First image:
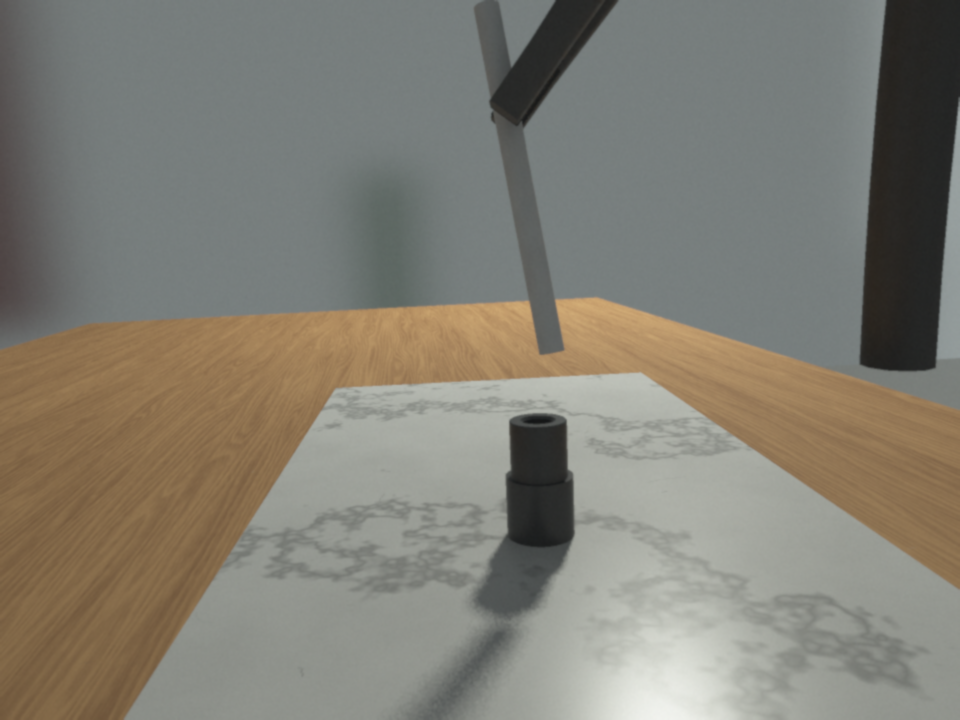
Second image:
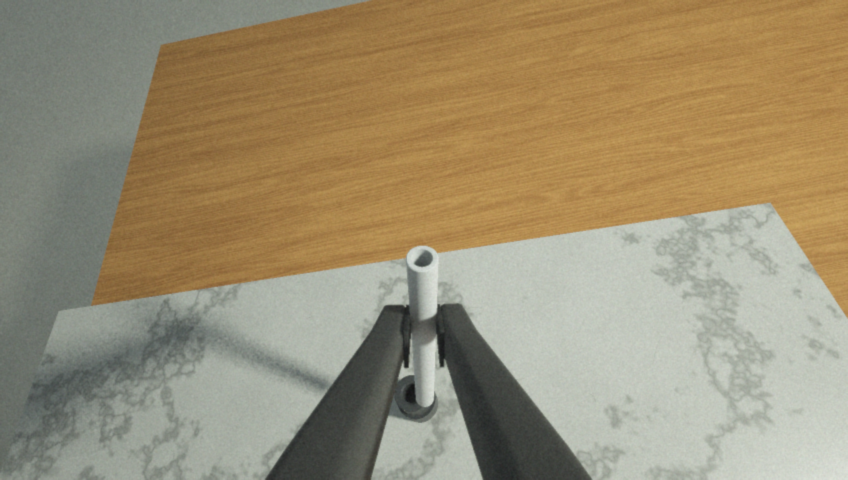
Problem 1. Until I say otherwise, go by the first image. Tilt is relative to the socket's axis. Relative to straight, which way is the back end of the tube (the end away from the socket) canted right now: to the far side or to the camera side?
Far side
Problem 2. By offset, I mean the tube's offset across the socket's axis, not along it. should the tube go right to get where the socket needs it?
no
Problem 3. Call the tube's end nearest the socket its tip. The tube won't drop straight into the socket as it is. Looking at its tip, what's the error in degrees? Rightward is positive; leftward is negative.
+9°
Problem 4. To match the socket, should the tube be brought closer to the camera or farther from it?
Closer
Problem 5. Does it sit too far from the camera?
Yes.
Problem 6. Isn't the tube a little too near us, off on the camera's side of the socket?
No
